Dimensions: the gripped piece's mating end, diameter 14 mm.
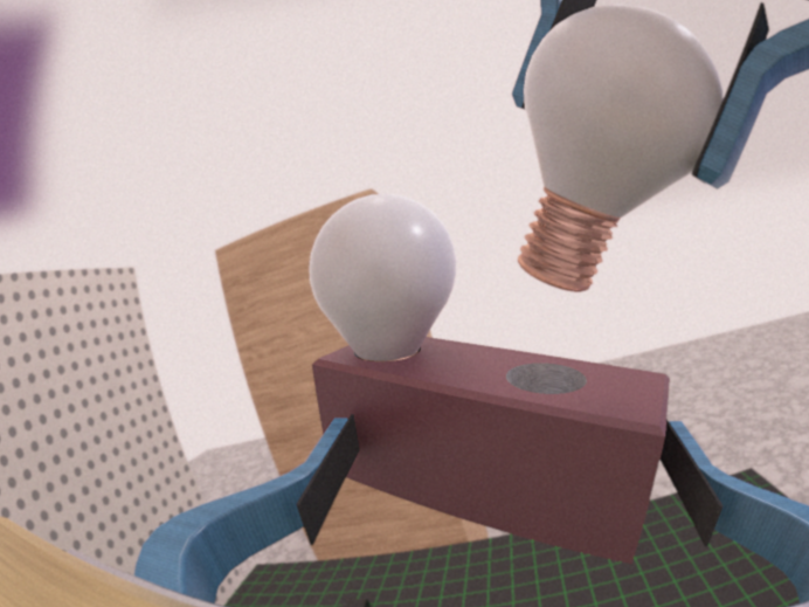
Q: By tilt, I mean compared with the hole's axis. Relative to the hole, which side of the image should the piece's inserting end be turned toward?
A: Right
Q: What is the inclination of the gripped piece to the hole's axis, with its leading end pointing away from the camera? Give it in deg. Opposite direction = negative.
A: 11
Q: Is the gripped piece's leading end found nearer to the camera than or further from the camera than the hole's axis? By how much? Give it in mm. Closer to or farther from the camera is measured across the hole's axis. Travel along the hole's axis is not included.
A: further, 0.3 mm
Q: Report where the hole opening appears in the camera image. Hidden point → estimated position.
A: (546, 377)
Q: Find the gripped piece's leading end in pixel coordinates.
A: (553, 273)
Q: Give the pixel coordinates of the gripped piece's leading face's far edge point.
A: (555, 263)
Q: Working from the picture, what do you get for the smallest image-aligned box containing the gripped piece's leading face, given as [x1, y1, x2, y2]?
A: [516, 256, 588, 293]
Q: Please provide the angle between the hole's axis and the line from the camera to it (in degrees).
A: 68 deg
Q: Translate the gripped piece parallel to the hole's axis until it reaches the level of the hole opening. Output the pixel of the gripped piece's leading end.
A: (547, 376)
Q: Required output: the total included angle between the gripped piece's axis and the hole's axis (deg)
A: 21 deg
